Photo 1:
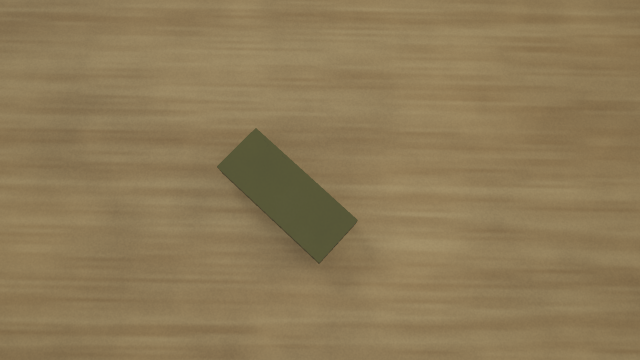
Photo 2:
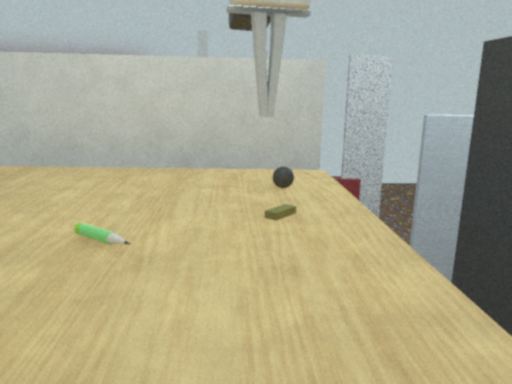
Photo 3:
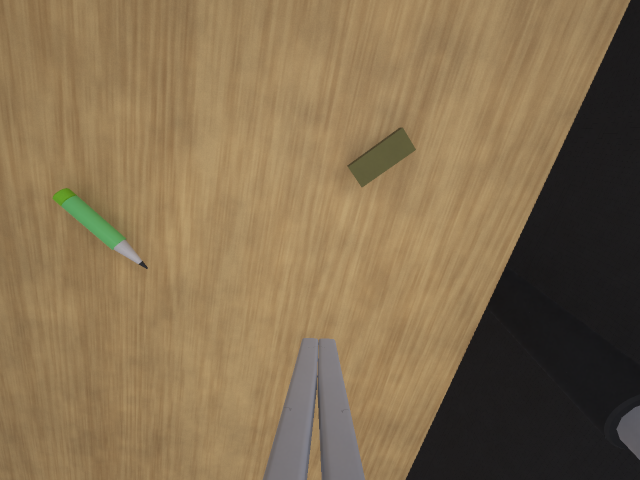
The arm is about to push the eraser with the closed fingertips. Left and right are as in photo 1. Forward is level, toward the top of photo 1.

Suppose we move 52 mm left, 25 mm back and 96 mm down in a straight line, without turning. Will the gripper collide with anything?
No
